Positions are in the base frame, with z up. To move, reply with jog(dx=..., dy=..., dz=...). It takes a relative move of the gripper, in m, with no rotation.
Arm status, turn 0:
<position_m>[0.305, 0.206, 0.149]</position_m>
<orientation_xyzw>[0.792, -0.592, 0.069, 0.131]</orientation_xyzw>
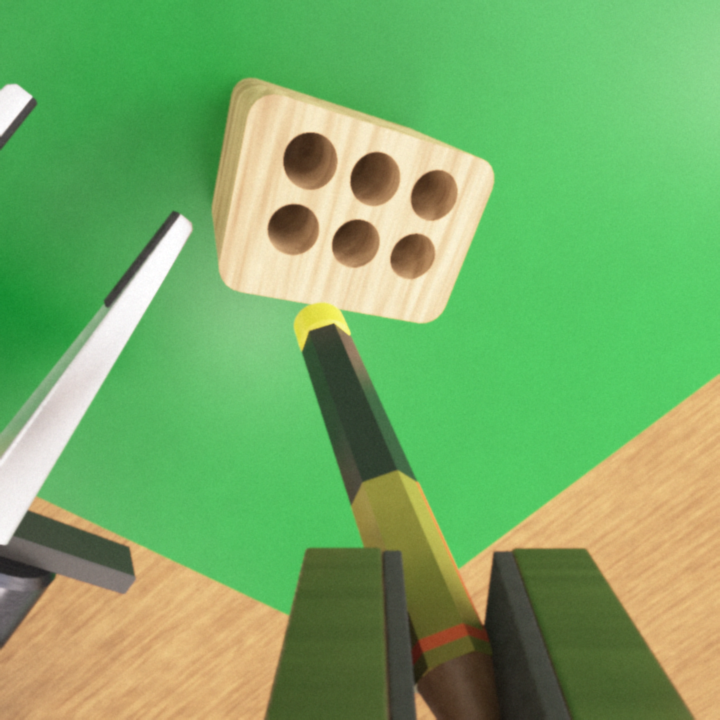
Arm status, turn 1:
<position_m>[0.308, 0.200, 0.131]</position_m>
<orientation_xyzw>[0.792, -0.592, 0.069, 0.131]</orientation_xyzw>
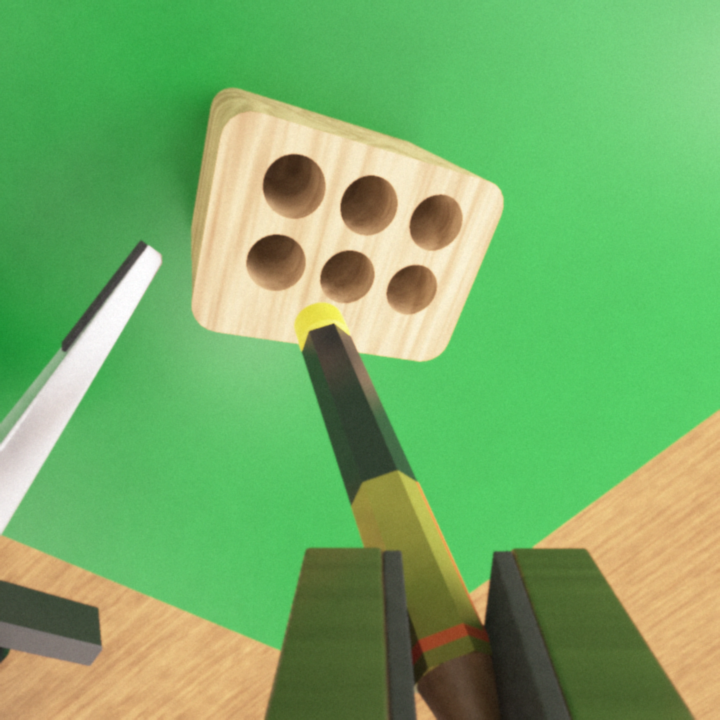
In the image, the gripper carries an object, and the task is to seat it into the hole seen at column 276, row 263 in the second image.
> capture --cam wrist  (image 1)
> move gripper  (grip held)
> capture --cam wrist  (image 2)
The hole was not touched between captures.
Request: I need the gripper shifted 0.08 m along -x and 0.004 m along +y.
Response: jog(dx=-0.080, dy=0.004, dz=0.000)
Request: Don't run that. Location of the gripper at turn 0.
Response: [0.305, 0.206, 0.149]
